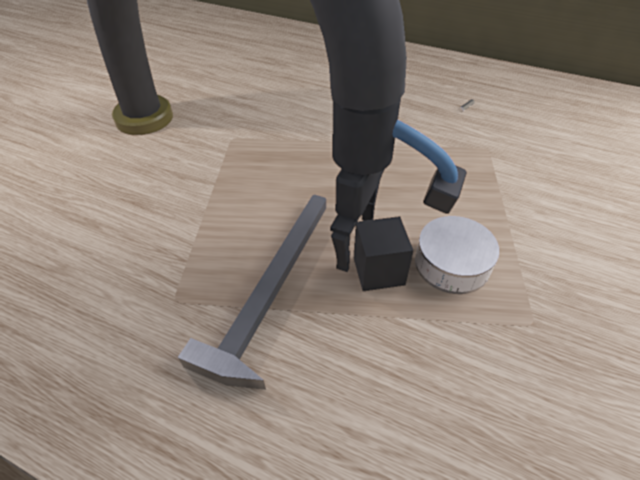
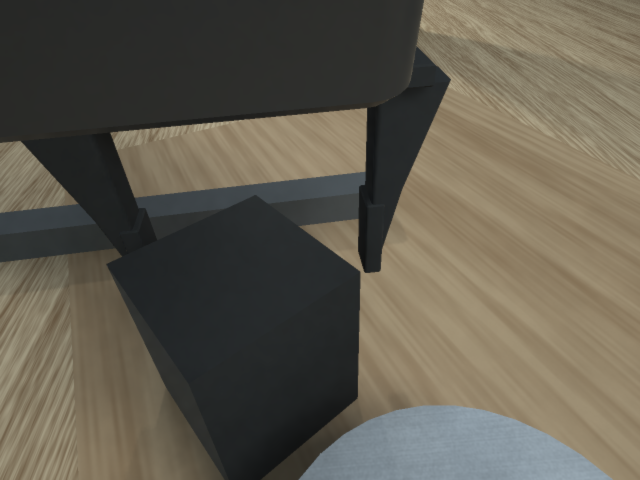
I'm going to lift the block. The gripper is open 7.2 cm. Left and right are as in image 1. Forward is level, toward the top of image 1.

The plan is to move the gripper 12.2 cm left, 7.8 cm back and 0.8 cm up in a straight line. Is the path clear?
Yes.
